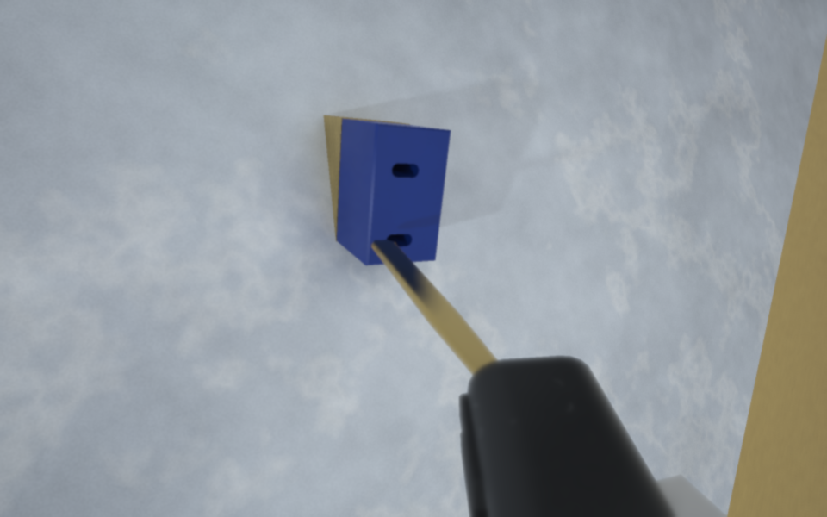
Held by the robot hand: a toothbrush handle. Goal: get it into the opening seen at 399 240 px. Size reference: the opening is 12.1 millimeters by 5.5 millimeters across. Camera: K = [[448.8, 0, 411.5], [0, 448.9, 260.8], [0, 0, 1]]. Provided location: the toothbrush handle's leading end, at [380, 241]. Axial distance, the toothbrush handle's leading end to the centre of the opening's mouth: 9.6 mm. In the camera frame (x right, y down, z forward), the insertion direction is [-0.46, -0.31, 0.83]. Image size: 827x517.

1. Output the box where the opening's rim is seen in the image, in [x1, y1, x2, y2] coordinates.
[386, 233, 412, 247]
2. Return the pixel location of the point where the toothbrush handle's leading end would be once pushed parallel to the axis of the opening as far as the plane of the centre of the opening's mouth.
[370, 235]
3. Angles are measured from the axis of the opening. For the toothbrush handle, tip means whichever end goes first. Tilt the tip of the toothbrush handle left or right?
Left
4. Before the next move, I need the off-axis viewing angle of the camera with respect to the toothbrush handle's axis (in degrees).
25 deg
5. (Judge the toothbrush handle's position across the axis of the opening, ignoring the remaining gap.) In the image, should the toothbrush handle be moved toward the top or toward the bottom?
Bottom
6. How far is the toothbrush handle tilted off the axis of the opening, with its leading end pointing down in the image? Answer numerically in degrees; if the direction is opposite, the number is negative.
-2
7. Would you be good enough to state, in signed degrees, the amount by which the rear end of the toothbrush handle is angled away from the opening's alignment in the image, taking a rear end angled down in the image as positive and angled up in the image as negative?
+2°
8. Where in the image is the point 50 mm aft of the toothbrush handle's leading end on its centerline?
[428, 299]
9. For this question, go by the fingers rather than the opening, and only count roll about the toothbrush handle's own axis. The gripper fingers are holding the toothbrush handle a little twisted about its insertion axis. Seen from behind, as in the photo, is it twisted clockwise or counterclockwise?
Clockwise
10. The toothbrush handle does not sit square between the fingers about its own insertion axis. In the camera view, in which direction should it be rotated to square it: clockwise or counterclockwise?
Counterclockwise
